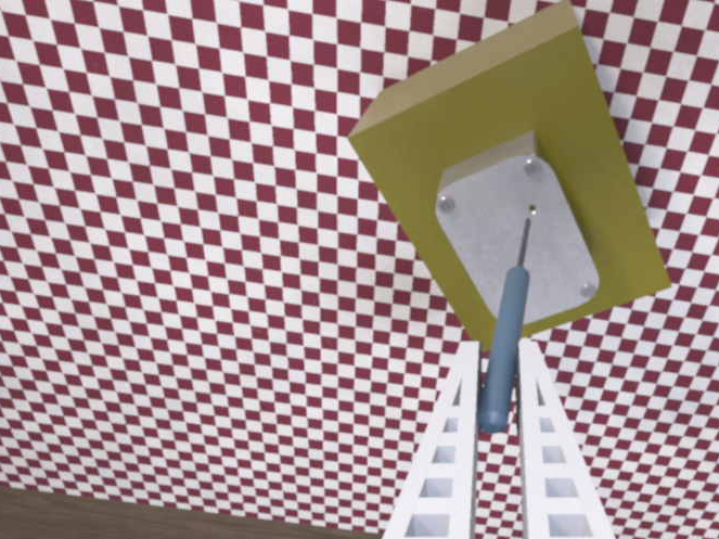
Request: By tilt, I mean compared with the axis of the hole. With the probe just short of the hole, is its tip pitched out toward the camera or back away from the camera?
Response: Out toward the camera
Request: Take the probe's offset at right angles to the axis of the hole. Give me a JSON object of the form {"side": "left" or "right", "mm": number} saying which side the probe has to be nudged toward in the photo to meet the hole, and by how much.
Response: {"side": "right", "mm": 1}
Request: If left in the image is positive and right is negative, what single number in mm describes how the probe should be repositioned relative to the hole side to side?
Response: -1 mm
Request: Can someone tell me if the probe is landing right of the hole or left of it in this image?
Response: It's landing left of it.
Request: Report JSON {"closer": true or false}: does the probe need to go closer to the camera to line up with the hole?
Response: {"closer": true}
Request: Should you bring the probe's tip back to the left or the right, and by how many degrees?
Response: The left, 5°
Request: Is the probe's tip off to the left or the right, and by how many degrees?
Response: The right, 5°
